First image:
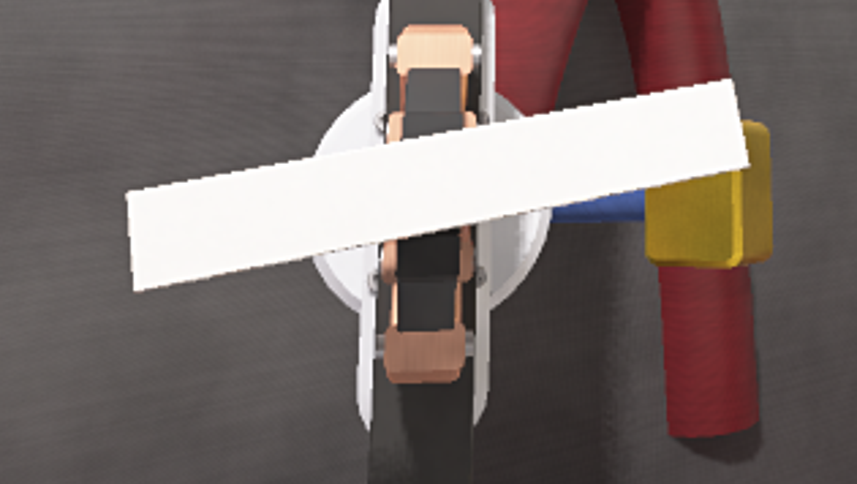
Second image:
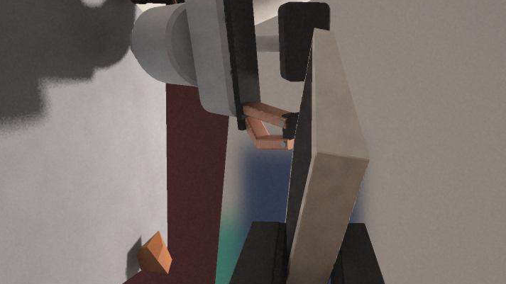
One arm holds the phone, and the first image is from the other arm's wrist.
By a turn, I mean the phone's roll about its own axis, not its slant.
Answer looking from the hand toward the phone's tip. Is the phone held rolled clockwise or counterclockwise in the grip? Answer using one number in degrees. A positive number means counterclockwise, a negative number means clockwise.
-10

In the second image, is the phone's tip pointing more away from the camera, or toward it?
away
